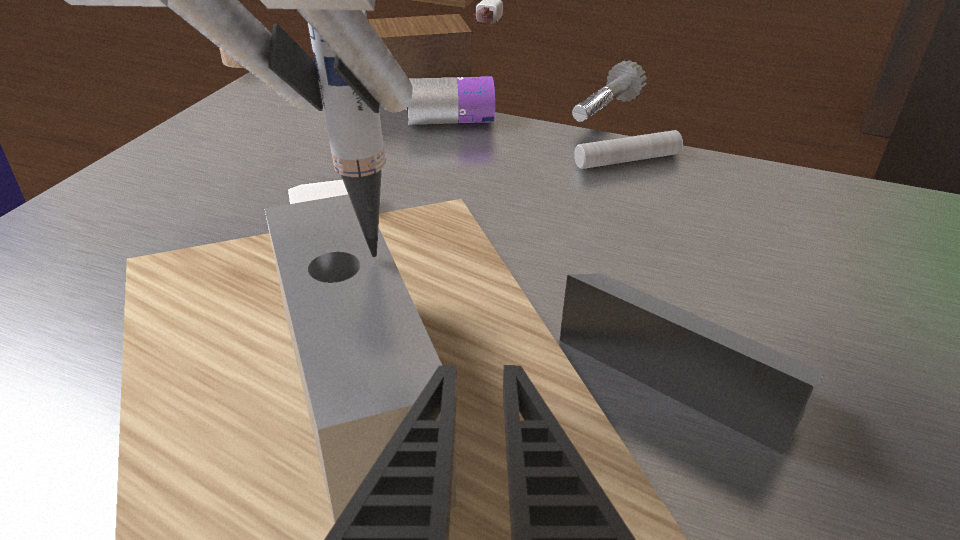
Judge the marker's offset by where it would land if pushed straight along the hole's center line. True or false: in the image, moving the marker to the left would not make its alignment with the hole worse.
True

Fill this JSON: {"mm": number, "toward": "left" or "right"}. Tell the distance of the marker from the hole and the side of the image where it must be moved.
{"mm": 12.4, "toward": "left"}

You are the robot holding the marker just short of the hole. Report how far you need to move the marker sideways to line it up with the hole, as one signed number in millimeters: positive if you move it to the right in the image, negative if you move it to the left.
-12.4 mm

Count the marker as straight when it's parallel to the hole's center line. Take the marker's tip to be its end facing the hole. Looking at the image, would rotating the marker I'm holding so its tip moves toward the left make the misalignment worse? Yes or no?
No

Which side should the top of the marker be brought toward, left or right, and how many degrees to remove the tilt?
Right, 3°

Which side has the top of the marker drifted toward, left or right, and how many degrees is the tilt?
Left, 3°

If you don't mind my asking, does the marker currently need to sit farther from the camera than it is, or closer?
closer

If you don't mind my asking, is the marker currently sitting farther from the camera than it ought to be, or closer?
farther
